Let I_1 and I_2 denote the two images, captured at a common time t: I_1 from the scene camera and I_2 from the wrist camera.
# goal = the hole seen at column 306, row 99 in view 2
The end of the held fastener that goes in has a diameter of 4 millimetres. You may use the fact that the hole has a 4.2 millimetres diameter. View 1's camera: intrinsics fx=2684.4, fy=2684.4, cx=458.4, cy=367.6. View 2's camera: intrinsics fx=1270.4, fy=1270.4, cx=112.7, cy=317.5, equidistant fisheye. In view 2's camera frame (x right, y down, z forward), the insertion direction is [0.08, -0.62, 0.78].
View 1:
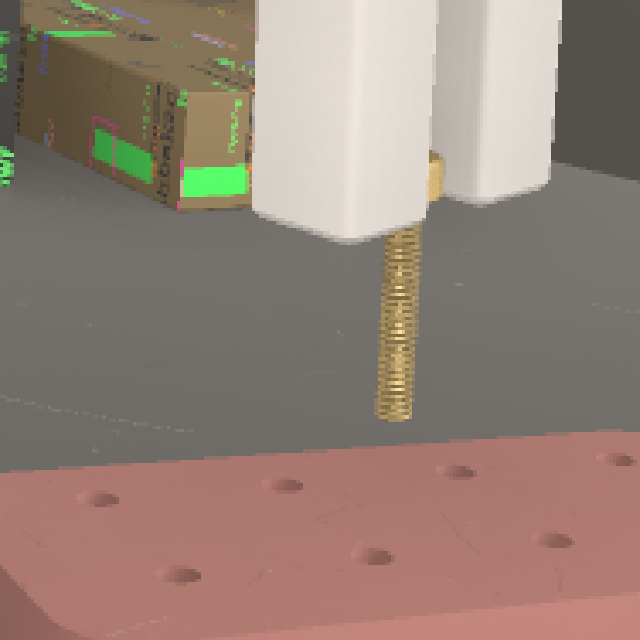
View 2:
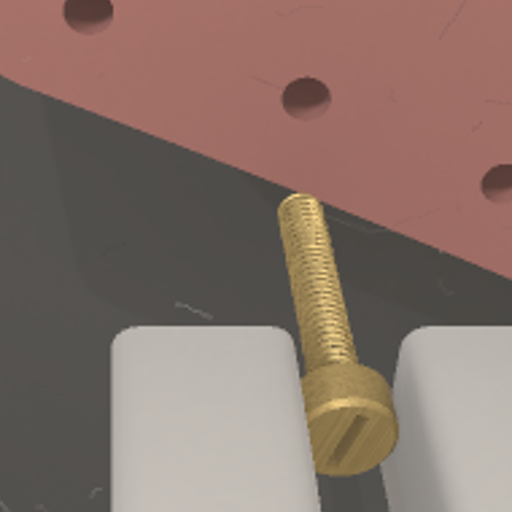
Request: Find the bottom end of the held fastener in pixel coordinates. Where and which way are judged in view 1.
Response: (393, 414)
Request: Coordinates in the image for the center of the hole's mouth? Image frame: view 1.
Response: (455, 471)
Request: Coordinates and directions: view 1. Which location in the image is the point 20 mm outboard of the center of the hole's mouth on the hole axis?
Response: (476, 287)
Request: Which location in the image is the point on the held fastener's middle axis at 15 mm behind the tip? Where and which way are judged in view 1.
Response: (400, 280)
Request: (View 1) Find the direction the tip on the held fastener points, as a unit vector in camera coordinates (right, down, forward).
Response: [-0.06, 0.94, 0.35]
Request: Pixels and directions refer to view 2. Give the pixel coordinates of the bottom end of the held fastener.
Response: (299, 210)
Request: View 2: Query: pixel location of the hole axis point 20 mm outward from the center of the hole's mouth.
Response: (318, 232)
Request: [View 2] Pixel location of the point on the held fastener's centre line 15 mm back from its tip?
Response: (322, 319)
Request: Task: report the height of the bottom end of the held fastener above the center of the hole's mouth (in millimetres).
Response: 3.7
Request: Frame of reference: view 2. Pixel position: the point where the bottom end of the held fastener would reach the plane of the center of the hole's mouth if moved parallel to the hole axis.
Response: (298, 187)
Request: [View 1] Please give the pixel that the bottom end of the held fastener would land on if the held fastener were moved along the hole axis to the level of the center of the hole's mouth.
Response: (390, 447)
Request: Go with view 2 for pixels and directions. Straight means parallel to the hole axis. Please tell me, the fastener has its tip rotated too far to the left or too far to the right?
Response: Too far to the left.
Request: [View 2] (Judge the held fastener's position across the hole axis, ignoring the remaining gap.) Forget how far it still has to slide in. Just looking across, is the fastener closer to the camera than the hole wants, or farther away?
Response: farther away
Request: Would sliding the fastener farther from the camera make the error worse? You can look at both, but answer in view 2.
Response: Yes
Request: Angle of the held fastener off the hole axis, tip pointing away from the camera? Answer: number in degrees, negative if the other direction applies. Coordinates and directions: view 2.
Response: -0.9
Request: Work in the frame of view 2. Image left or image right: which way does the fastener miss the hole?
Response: Image left
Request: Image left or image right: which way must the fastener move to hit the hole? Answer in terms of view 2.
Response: Image right
